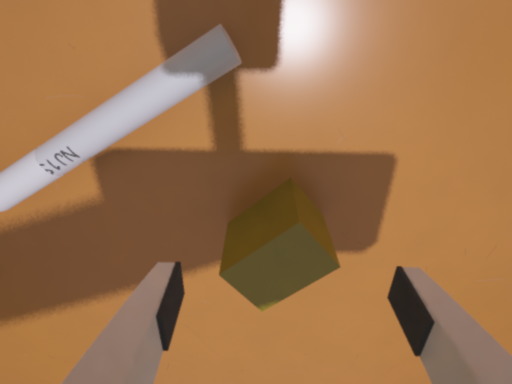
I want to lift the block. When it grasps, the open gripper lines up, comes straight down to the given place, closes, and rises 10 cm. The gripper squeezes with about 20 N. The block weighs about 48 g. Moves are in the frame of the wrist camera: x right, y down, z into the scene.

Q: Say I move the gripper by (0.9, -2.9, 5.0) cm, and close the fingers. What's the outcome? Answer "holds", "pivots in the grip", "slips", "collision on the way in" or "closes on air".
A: slips

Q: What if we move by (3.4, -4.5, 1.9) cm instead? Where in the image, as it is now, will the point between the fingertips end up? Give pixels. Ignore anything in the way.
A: (369, 150)

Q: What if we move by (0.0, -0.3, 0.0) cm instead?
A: (286, 269)

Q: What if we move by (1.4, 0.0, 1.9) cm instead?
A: (318, 265)

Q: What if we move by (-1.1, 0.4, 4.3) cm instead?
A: (253, 262)
